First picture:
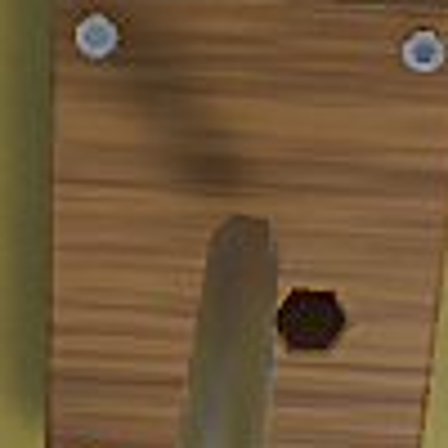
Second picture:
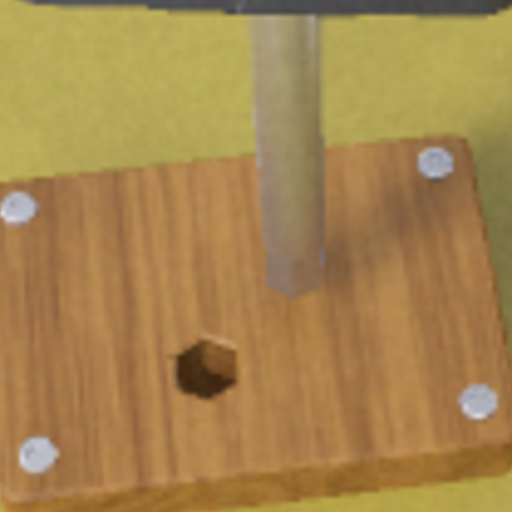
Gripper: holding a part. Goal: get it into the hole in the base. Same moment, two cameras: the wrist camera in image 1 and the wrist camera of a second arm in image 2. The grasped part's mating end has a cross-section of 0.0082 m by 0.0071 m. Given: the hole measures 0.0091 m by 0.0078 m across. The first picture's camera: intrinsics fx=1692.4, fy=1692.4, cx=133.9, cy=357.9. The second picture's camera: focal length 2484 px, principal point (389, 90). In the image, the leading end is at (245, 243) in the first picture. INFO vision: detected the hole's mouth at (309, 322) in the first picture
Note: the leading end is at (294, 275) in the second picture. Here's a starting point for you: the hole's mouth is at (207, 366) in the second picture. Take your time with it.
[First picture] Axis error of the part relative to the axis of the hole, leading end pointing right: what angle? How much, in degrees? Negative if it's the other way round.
3.3
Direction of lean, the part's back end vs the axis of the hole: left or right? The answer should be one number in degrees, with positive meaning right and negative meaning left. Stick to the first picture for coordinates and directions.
-3.3
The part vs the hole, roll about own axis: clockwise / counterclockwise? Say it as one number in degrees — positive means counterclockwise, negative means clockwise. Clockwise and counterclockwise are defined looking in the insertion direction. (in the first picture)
-8.8
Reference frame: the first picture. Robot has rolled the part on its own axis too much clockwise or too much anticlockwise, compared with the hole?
clockwise
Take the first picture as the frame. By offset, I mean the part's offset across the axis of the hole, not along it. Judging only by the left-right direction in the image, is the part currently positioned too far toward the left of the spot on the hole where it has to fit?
Yes
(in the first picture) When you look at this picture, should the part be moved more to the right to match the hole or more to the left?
right
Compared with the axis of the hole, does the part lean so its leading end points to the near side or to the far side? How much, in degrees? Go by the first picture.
near side, 0.5°
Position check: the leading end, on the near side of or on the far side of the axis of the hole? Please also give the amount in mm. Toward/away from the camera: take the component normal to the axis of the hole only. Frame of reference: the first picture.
near side, 13 mm
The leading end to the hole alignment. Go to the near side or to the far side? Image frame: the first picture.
far side
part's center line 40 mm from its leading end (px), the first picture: (224, 415)
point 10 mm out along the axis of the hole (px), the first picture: (313, 359)
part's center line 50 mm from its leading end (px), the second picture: (286, 45)
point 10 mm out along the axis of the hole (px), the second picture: (205, 331)
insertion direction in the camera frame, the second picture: [-0.04, 0.54, 0.84]
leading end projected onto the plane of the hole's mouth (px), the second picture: (294, 298)
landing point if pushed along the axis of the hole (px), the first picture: (245, 221)
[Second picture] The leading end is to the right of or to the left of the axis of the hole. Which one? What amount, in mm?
right, 12 mm
